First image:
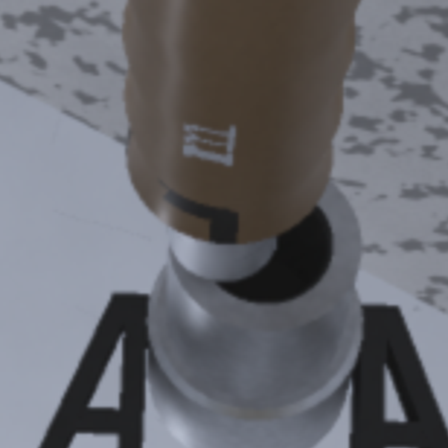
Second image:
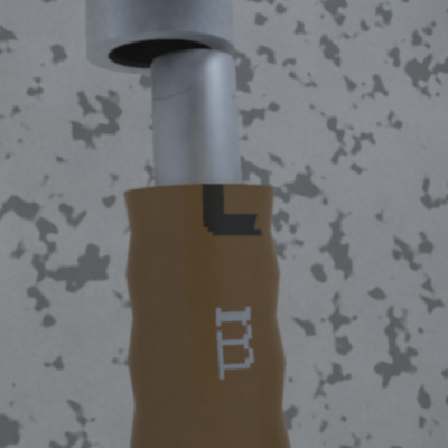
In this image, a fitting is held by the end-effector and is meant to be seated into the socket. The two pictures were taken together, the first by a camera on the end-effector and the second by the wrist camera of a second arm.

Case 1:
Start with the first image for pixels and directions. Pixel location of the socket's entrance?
(265, 241)
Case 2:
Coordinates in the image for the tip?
(222, 233)
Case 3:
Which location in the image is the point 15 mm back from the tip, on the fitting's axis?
(231, 128)
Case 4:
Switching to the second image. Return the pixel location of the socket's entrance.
(159, 54)
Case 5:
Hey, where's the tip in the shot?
(192, 61)
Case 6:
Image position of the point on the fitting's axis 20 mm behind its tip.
(202, 281)
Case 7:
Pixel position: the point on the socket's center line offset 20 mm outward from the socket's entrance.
(167, 275)
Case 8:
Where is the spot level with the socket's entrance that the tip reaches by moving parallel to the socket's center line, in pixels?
(192, 54)
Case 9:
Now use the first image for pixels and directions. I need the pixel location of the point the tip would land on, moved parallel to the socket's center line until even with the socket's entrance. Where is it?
(222, 237)
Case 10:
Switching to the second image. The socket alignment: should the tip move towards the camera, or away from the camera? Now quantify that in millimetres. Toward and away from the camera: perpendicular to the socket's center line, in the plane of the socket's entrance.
0.6 mm towards
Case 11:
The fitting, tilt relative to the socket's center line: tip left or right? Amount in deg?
0°
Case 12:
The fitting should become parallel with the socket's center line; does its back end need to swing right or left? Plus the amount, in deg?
0°
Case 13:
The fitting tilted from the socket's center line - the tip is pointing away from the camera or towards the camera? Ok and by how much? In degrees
0°
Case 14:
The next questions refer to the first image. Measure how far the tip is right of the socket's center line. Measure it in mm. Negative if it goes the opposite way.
-3.0
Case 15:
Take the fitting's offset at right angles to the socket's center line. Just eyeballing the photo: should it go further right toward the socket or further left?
It should go further right.
